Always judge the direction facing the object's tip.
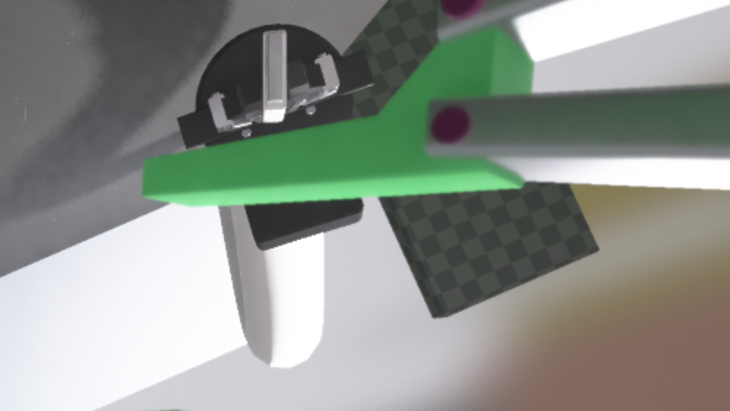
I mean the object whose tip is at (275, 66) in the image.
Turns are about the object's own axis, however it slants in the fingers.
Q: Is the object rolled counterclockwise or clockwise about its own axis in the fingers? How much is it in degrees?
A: 16° clockwise

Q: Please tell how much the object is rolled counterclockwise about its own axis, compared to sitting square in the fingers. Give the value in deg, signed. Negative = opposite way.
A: -16
